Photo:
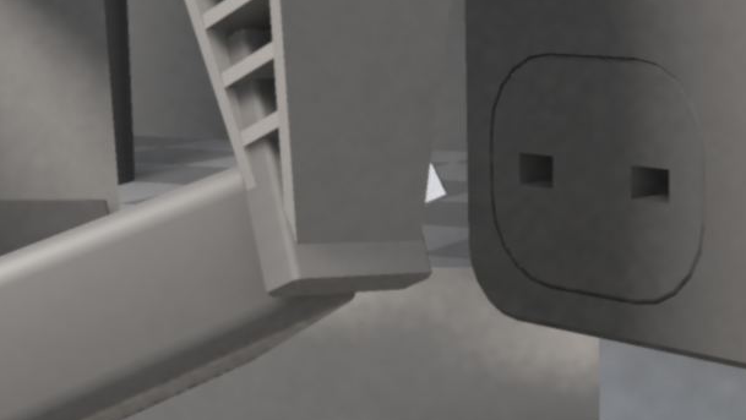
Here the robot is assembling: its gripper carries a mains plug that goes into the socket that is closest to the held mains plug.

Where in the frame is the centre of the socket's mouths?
x=591, y=177
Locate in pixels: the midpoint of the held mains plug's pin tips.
x=398, y=207
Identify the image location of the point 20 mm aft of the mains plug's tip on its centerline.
x=256, y=267
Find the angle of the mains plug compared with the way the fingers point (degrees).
105
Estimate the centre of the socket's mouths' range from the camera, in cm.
23.9 cm
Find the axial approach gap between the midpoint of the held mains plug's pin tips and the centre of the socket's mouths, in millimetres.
32.8
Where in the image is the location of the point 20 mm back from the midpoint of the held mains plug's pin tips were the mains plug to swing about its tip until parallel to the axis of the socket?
x=263, y=225
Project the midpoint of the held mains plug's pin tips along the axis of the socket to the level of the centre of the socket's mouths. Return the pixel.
x=585, y=181
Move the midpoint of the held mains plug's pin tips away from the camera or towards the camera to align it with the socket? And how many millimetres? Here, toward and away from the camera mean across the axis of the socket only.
1.2 mm towards
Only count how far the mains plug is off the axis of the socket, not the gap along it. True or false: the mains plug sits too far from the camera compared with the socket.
True
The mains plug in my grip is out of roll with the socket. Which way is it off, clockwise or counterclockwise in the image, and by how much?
Counterclockwise, by 24°.
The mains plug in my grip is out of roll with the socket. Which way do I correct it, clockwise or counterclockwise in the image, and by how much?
Clockwise, by 24°.
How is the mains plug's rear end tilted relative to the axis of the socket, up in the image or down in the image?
down
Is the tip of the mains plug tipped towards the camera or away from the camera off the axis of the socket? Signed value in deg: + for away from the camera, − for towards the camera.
-12
